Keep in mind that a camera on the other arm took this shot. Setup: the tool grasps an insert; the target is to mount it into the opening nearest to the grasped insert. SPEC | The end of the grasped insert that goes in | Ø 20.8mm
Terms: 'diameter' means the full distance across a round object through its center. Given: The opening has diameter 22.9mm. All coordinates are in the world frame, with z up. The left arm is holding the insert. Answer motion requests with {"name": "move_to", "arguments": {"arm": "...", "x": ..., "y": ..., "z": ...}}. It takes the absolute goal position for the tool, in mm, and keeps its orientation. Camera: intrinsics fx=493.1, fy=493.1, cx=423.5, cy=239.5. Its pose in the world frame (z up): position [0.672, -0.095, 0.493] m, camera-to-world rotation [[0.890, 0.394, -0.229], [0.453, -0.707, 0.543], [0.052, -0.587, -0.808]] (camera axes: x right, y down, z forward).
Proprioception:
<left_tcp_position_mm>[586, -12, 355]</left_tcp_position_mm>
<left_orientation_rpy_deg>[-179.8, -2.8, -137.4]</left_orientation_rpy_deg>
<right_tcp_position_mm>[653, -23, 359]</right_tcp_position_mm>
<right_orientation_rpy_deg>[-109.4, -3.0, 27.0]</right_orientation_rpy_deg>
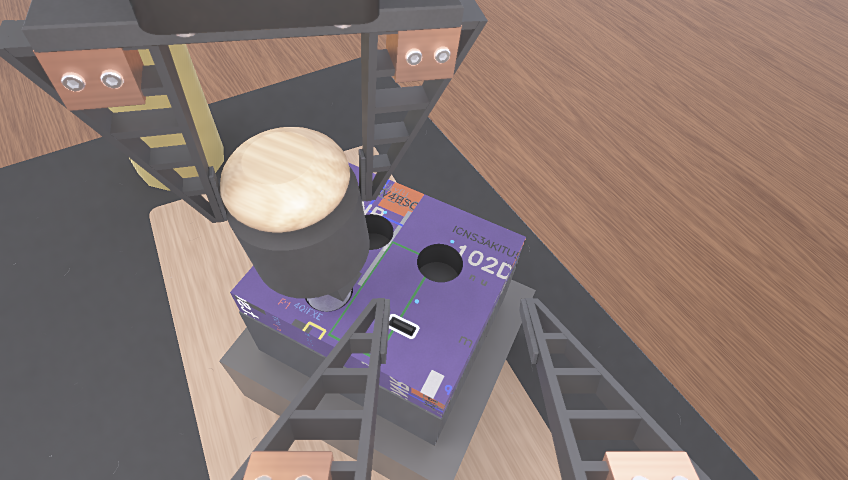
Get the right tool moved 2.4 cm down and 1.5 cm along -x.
{"name": "move_to", "arguments": {"arm": "right", "x": 638, "y": -23, "z": 335}}
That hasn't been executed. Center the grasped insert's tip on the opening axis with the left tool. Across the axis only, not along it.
{"name": "move_to", "arguments": {"arm": "left", "x": 585, "y": -11, "z": 355}}
